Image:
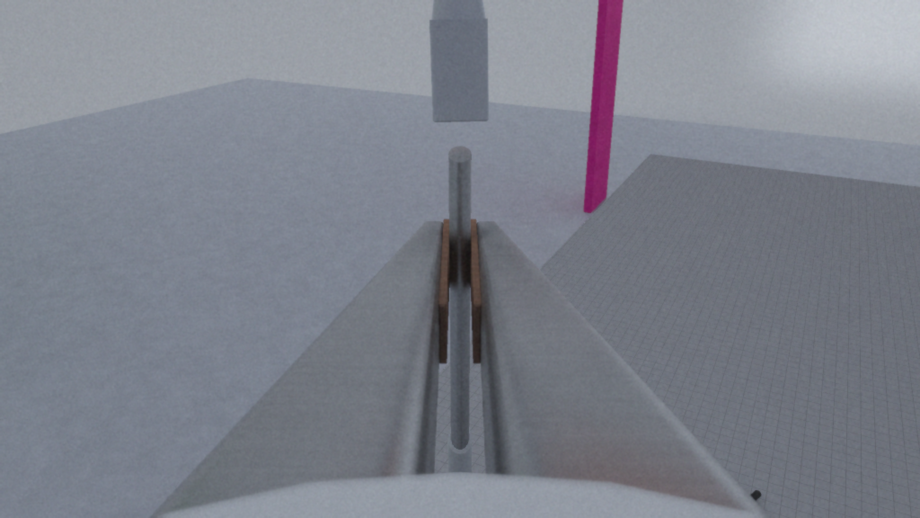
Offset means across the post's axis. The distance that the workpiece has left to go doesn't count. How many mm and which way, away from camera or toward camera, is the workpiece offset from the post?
2.2 mm away from the camera.

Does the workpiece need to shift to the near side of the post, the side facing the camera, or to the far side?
near

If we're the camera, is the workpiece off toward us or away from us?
away from us

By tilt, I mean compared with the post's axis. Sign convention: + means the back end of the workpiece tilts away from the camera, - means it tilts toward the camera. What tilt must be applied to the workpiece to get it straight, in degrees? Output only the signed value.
-10
